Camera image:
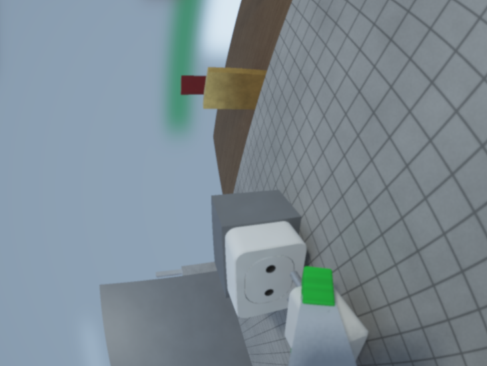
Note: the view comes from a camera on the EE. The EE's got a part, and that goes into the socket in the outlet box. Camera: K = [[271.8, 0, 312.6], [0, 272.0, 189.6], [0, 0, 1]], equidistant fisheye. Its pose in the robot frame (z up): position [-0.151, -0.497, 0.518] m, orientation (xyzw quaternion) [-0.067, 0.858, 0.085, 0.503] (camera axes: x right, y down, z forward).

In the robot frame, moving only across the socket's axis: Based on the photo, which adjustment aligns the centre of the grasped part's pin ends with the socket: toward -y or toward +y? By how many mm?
2.9 mm +y

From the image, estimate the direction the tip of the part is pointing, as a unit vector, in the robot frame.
[0.97, -0.22, -0.03]

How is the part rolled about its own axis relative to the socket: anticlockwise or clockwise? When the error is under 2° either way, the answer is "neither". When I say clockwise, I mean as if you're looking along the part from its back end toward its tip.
neither

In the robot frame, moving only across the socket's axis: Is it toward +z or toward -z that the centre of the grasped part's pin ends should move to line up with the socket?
+z

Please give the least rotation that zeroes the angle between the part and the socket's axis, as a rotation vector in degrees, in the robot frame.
[0, -2, -1]

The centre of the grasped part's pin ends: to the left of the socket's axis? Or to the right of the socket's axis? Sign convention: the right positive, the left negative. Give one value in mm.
9.3

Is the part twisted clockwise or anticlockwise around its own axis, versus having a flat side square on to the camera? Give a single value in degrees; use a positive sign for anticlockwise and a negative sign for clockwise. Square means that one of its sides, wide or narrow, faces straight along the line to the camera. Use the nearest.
-25.6

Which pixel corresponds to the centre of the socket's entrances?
(269,281)

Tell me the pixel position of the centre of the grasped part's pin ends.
(291,285)

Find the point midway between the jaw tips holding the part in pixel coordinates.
(309,310)

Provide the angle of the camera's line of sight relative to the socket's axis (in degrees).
49.3

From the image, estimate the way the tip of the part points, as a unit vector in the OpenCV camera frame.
[-0.44, -0.42, 0.80]

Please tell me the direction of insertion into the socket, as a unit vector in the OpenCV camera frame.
[-0.46, -0.43, 0.77]

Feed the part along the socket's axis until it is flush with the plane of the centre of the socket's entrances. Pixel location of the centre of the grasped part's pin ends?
(284,274)

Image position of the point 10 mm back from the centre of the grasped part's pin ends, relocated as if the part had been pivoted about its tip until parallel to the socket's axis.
(299,298)
